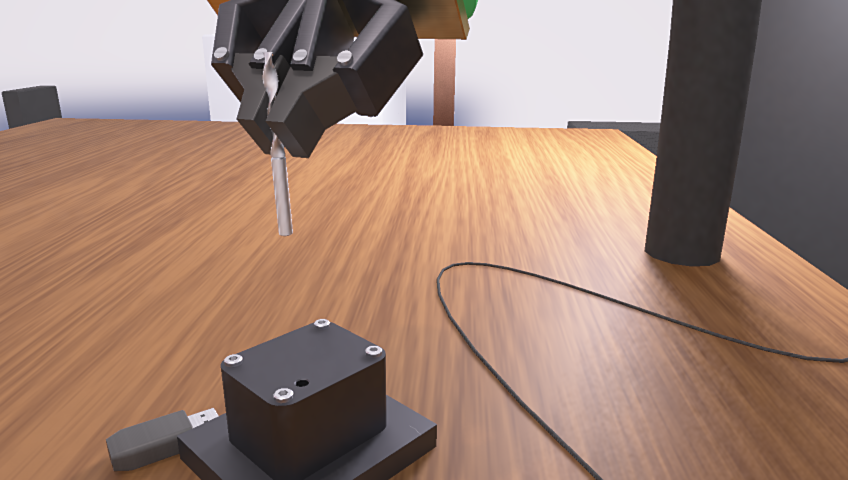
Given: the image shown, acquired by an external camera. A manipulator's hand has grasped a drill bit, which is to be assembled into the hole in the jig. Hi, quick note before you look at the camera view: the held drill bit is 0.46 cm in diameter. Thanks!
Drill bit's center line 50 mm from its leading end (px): (270, 77)
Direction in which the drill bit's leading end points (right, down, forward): [0.02, 0.95, 0.32]
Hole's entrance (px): (302, 382)
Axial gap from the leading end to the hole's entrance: 59 mm
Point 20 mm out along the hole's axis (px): (298, 333)
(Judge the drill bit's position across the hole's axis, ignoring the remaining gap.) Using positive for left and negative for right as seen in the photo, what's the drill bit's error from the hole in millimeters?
+2 mm
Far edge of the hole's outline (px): (301, 378)
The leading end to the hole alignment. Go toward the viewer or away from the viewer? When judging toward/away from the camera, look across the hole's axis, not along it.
Away
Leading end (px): (286, 234)
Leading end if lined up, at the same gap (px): (292, 230)
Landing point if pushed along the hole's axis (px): (296, 388)
